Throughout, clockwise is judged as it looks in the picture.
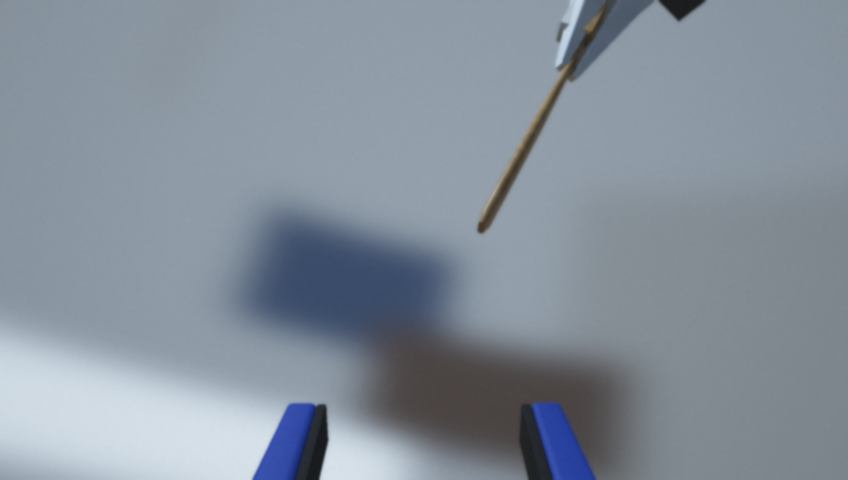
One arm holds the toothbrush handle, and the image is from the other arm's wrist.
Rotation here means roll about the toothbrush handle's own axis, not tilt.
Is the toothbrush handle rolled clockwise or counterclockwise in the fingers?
counterclockwise
